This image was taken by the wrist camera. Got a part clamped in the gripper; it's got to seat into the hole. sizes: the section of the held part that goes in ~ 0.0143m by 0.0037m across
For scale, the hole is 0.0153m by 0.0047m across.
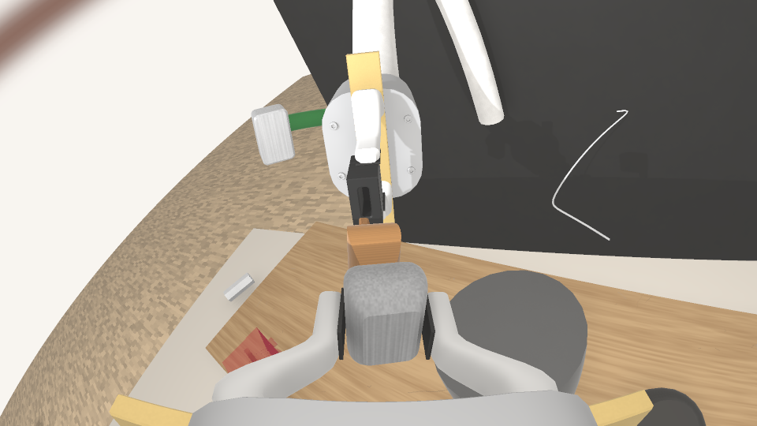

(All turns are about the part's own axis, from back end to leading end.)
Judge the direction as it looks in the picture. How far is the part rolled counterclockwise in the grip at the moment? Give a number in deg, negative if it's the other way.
0.4
